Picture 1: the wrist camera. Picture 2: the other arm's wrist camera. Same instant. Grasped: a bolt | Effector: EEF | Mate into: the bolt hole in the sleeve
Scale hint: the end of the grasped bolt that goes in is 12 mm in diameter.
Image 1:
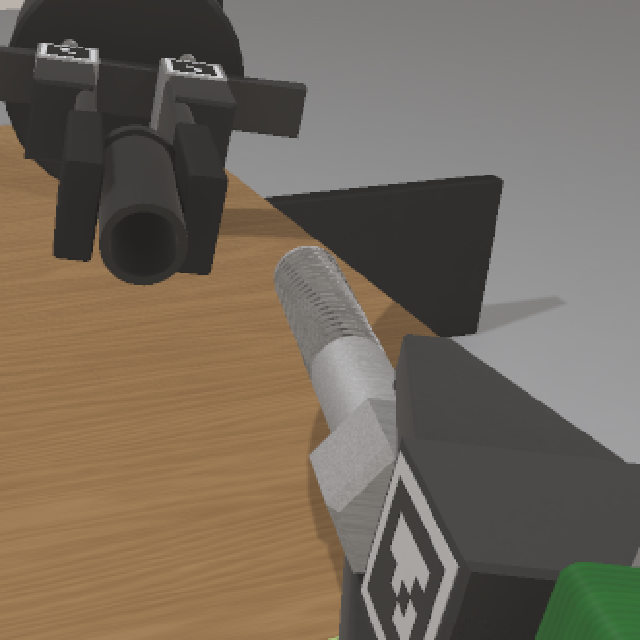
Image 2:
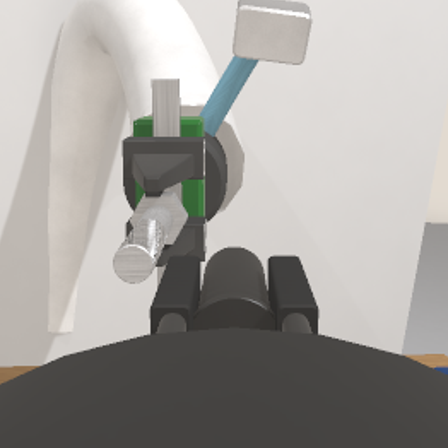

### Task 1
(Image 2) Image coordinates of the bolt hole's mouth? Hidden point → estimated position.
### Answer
(234, 276)
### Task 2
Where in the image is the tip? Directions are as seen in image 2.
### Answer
(133, 264)
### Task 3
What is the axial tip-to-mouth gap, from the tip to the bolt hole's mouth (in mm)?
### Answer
7.4
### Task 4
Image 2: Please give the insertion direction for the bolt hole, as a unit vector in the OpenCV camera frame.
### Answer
[0.00, 0.23, -0.97]
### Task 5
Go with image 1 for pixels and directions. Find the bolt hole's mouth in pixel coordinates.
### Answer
(143, 244)
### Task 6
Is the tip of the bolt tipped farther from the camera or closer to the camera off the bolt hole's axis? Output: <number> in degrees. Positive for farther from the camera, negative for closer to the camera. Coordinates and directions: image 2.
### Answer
0
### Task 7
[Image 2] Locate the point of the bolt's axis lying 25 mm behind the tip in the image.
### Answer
(145, 242)
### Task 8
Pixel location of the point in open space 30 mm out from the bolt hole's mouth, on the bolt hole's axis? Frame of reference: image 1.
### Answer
(152, 317)
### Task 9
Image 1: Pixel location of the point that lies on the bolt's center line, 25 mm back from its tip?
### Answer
(335, 340)
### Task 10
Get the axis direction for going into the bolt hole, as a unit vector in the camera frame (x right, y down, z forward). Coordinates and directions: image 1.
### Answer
[0.01, -0.38, 0.93]
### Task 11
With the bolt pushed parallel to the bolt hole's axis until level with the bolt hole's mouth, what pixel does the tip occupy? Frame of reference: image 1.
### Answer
(298, 258)
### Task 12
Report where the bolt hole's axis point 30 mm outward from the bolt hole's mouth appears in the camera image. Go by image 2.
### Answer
(234, 248)
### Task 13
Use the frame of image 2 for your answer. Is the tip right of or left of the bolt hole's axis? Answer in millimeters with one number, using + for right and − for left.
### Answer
-28.0
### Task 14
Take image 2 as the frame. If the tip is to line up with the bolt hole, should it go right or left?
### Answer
right
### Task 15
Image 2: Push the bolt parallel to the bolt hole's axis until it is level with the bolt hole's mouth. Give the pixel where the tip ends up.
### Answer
(128, 272)
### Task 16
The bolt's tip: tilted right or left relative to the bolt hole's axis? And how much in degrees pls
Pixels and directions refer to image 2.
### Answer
0°
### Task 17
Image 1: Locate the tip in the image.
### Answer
(305, 274)
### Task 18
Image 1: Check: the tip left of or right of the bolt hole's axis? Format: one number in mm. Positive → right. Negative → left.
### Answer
26.6
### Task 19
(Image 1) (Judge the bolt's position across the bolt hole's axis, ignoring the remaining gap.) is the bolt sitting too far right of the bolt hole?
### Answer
yes
